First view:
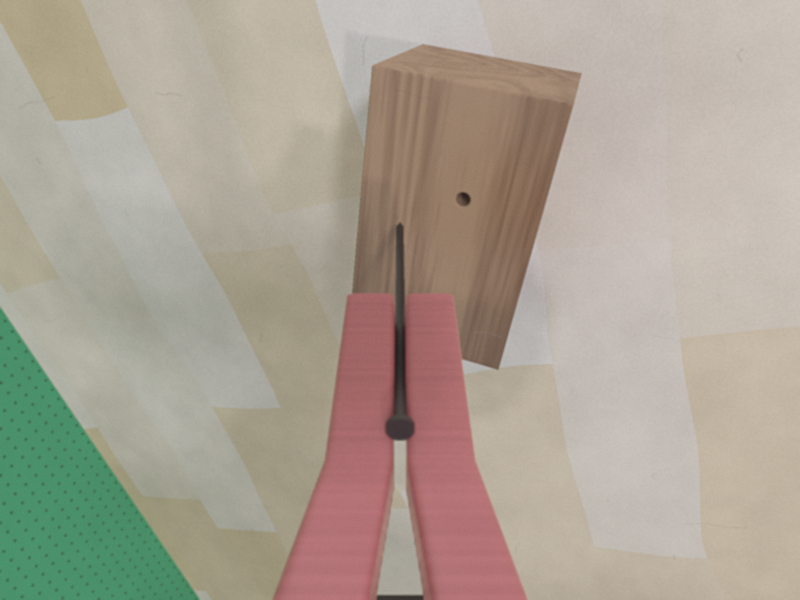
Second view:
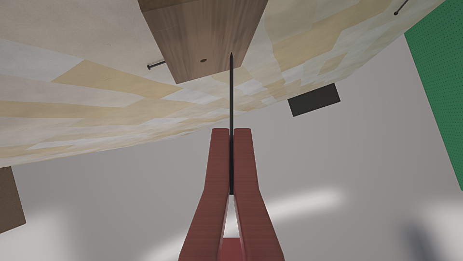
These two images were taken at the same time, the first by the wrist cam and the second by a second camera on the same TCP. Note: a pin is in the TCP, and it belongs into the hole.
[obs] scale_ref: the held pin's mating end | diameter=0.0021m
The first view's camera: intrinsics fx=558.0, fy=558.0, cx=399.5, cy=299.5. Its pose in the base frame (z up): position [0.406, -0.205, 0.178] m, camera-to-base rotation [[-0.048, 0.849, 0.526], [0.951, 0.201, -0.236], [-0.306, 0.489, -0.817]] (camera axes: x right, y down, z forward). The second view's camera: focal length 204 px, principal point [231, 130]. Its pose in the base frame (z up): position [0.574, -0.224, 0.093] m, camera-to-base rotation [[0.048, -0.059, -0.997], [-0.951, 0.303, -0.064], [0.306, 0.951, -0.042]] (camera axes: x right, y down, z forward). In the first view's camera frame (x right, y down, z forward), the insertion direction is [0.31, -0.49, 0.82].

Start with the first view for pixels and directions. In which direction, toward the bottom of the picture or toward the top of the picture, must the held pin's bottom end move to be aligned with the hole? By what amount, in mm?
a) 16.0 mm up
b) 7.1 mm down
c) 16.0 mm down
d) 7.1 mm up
d

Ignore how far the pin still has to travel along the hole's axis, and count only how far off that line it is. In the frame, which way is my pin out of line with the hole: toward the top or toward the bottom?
bottom

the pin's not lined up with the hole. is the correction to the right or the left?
to the right

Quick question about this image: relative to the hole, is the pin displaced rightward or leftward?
It's displaced leftward.

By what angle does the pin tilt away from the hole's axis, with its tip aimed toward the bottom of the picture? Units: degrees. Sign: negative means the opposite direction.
-1

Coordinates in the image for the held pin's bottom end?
[400, 222]

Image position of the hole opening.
[462, 199]

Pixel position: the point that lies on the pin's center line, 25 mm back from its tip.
[400, 268]

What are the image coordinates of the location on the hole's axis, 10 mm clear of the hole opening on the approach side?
[453, 214]

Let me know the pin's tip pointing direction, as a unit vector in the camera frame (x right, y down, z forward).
[0.00, -0.53, 0.85]

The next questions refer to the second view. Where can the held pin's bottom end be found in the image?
[231, 52]

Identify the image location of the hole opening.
[203, 60]

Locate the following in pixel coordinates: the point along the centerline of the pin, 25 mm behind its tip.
[231, 97]

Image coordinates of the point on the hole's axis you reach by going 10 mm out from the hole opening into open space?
[208, 77]

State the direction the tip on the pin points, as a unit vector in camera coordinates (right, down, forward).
[0.00, -1.00, 0.07]

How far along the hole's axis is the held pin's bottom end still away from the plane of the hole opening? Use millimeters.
3.1 mm

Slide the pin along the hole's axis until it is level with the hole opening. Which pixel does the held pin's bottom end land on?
[229, 46]

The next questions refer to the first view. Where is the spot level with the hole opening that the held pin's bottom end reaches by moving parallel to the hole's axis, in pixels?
[403, 218]
